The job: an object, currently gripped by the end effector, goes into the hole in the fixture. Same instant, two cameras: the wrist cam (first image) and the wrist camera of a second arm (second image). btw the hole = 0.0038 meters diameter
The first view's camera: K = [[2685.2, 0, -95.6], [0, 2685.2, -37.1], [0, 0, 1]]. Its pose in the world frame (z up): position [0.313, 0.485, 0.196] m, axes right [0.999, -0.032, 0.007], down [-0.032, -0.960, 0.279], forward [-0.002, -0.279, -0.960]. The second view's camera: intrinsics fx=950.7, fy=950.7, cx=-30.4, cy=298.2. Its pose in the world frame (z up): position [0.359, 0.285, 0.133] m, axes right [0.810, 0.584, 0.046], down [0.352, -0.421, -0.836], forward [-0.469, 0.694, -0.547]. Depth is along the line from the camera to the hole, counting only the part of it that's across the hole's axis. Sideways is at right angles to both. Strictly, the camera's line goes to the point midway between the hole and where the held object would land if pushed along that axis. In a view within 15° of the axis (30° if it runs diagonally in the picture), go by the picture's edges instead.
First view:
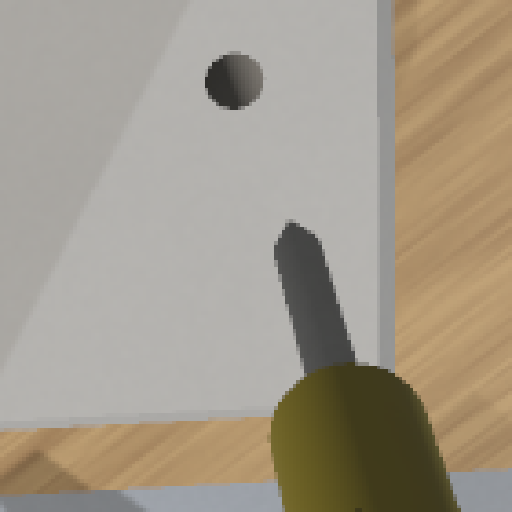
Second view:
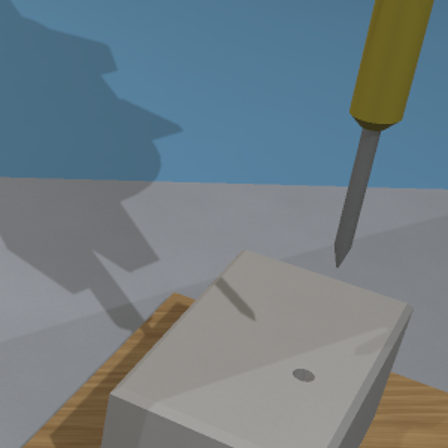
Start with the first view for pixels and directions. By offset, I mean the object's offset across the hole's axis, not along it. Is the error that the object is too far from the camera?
Yes
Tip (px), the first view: [290, 223]
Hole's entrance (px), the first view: [234, 81]
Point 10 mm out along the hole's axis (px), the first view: [255, 134]
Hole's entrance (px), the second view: [303, 375]
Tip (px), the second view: [337, 267]
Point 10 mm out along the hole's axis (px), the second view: [317, 328]
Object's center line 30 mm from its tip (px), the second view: [382, 88]
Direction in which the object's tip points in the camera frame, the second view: [-0.01, 0.85, 0.53]
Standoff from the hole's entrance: 22.6 mm
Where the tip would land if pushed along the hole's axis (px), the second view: [304, 377]
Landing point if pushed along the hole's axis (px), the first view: [239, 92]
